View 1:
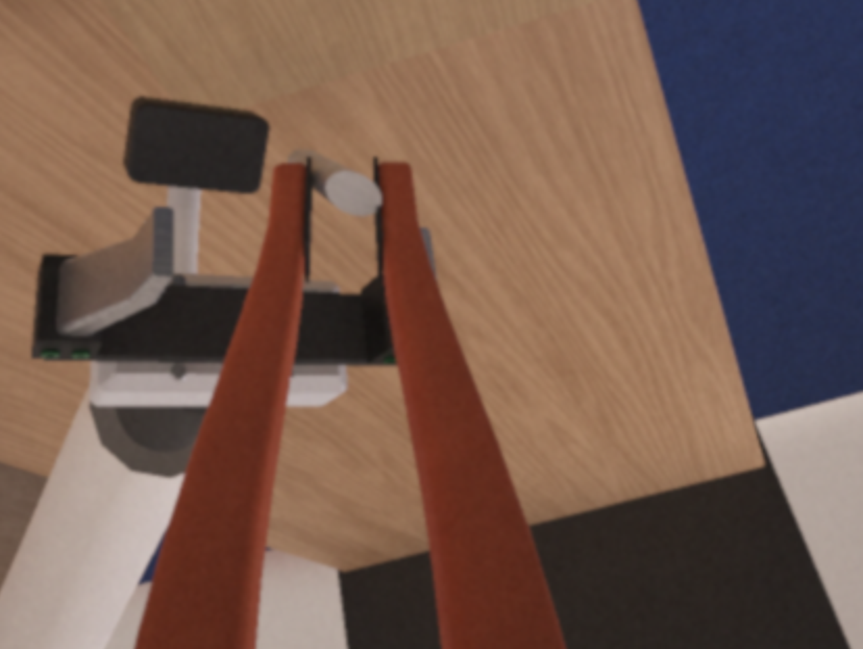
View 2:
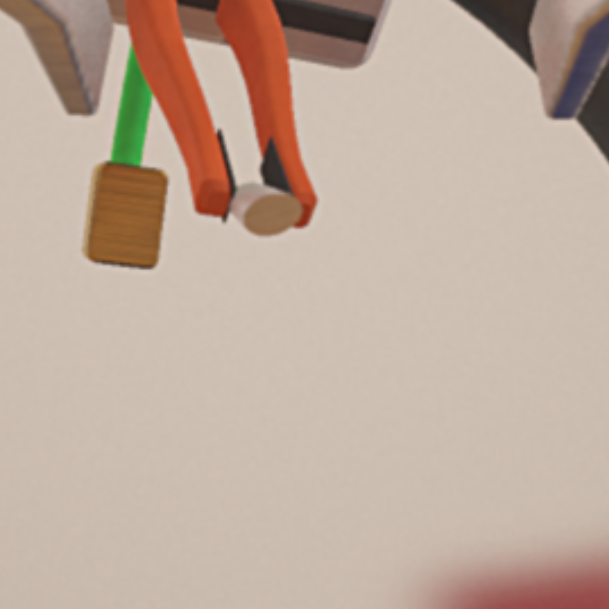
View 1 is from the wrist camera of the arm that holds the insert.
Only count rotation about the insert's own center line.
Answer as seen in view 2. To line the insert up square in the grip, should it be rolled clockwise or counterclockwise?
clockwise
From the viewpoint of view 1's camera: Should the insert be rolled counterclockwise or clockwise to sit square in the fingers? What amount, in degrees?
27 degrees counterclockwise
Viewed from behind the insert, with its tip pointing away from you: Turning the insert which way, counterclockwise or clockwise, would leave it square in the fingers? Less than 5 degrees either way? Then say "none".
counterclockwise
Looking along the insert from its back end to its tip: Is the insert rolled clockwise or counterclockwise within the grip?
clockwise
